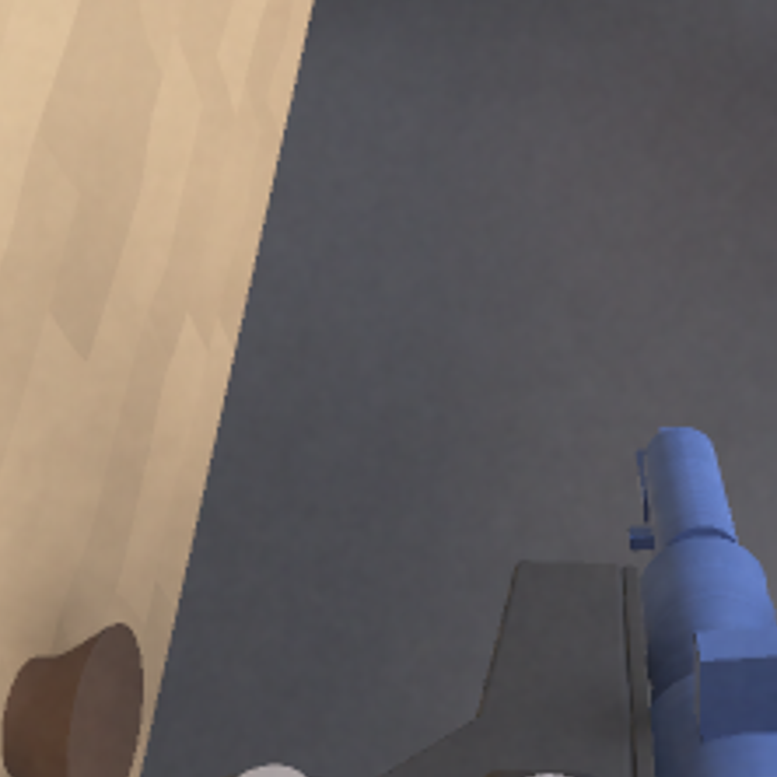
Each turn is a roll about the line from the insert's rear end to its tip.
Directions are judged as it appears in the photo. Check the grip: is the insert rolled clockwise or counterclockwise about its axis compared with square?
Counterclockwise
